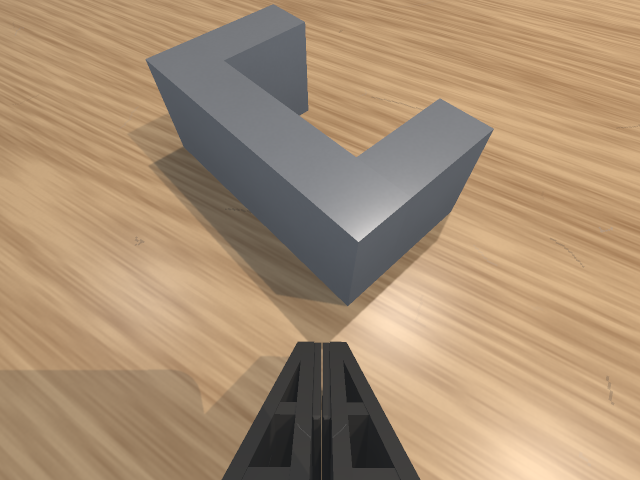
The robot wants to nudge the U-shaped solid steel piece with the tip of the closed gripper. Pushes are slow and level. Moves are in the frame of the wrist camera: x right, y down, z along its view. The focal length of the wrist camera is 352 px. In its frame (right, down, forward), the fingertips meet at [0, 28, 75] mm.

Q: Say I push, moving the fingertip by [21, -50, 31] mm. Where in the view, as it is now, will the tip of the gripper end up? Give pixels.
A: [390, 169]

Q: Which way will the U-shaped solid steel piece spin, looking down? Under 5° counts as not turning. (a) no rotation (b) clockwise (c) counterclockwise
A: c

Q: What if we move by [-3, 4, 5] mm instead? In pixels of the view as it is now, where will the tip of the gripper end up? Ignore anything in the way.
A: [306, 382]
